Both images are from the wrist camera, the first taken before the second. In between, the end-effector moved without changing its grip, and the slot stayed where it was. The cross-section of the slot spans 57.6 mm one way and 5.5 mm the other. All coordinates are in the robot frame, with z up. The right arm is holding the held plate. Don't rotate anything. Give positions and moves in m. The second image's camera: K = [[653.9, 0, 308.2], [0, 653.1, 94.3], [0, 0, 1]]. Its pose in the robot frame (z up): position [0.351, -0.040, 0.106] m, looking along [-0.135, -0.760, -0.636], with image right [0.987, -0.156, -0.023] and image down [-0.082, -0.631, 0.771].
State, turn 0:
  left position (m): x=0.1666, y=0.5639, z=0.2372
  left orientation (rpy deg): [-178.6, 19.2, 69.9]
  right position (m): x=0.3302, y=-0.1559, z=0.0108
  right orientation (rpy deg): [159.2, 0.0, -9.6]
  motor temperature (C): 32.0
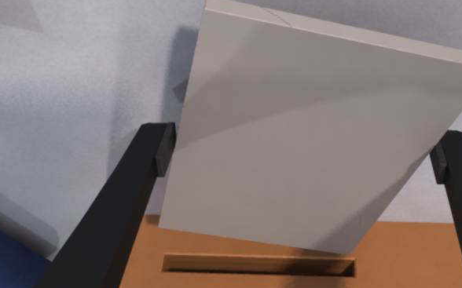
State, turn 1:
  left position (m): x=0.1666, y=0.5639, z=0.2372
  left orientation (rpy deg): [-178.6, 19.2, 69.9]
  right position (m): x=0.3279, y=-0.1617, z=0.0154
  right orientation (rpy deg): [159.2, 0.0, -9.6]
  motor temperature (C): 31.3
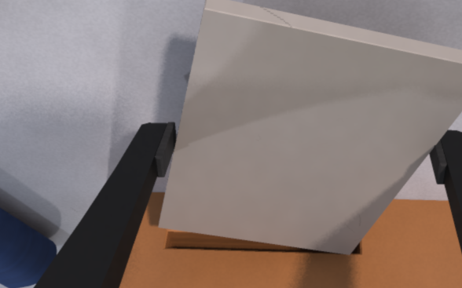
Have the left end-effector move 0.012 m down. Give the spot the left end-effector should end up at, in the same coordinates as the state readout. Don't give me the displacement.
x=0.1666, y=0.5639, z=0.2252
